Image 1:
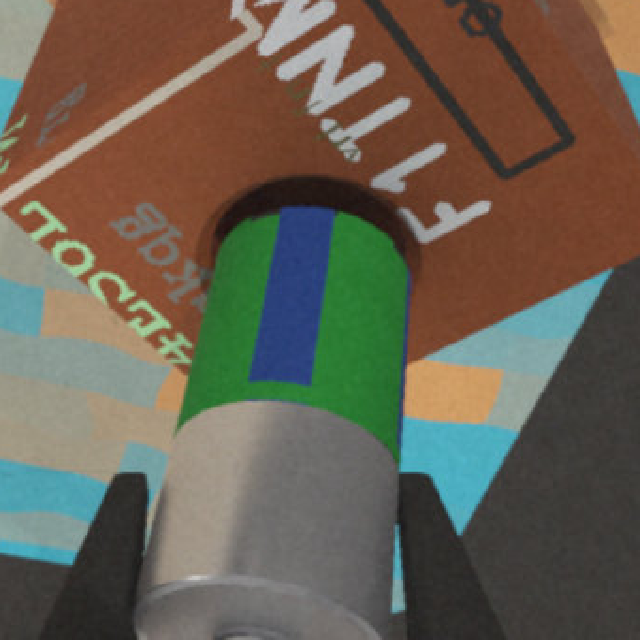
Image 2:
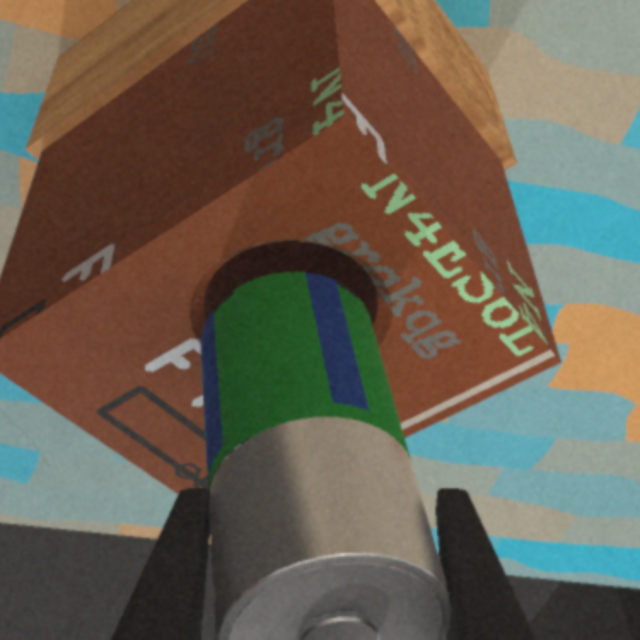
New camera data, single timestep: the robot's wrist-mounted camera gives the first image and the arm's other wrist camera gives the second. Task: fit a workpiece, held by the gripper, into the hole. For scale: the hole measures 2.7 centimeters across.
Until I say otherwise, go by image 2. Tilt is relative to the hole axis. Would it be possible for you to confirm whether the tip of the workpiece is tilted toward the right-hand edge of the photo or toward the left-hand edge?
It is tilted toward the left-hand edge.
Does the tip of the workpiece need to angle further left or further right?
Further right
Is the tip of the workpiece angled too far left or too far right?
Too far left
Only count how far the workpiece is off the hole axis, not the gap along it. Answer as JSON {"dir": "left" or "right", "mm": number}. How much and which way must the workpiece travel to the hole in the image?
{"dir": "right", "mm": 1}
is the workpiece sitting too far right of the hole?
no
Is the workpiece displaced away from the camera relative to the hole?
Yes
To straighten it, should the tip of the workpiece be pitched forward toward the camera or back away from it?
The tip should be pitched forward toward the camera.
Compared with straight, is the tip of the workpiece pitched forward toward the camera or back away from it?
The tip is pitched back away from the camera.
